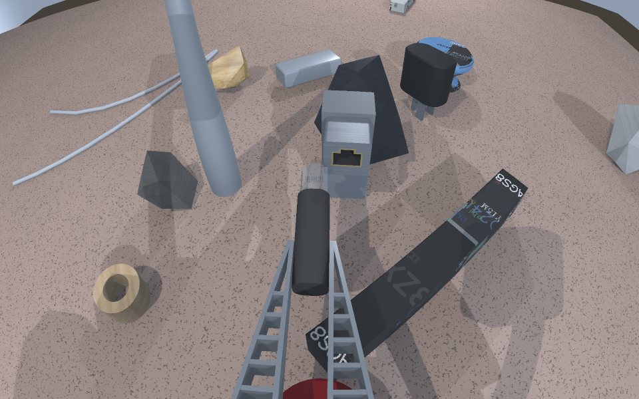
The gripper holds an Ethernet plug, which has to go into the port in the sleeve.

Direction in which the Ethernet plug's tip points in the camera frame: [0.02, -0.82, 0.57]
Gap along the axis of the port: 0.17 cm
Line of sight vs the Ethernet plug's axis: 51°

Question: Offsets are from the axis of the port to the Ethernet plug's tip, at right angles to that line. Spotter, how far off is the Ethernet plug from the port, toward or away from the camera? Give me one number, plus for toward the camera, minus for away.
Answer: -7.2 mm
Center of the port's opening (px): [346, 159]

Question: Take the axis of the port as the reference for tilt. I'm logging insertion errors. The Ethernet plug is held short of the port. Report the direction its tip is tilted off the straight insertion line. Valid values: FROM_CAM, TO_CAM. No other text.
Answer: TO_CAM

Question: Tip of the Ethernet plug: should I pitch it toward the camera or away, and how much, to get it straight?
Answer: Away, 4°
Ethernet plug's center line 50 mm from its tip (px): [310, 272]
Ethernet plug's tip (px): [315, 170]

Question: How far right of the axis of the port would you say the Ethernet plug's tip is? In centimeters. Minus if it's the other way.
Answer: -1.40

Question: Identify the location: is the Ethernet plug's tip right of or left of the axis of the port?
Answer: Left

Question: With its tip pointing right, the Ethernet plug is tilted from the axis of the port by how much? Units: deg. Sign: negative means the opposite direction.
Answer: -3

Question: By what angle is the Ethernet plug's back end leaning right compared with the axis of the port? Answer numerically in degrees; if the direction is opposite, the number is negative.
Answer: 3
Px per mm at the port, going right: 2.2
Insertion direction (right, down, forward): [0.07, -0.78, 0.63]
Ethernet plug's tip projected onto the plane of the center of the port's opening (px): [315, 168]
